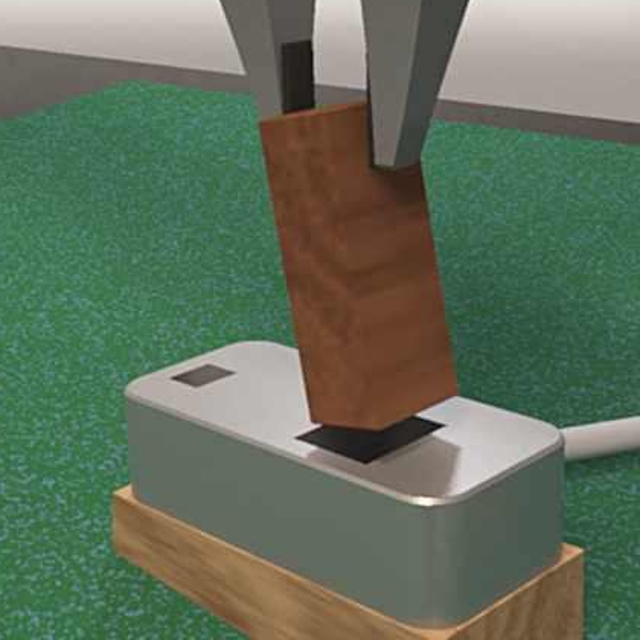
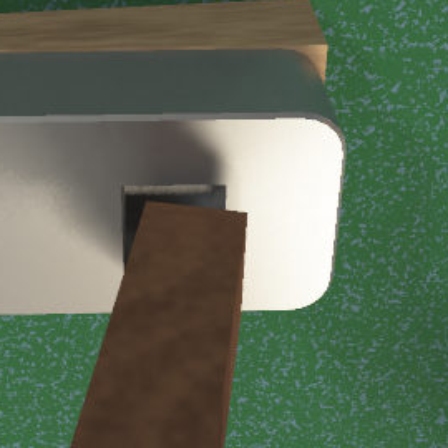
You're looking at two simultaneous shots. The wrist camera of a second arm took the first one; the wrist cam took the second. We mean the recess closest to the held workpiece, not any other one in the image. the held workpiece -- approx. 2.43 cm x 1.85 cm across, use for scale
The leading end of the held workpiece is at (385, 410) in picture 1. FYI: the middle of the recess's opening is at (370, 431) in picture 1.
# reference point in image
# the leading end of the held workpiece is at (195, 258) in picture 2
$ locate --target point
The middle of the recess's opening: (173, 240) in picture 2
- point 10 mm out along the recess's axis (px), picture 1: (369, 386)
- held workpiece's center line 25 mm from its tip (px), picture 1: (364, 289)
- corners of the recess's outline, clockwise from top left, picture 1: (292, 438), (374, 402), (447, 425), (366, 464)
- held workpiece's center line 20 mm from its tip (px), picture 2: (179, 335)
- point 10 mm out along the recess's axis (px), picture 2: (175, 274)
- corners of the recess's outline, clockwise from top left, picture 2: (121, 186), (226, 184), (222, 290), (123, 291)
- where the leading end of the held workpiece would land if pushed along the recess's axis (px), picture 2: (193, 238)
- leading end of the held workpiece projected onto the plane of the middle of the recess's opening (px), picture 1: (385, 436)
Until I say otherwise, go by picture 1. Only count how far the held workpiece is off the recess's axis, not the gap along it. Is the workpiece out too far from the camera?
No
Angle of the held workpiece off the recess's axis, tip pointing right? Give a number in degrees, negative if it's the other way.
+8
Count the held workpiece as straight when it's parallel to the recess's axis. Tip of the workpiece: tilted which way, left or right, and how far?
8° to the right
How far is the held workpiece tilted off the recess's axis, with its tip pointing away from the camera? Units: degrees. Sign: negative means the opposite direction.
-7
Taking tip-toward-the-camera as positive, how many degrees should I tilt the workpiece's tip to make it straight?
-7 degrees
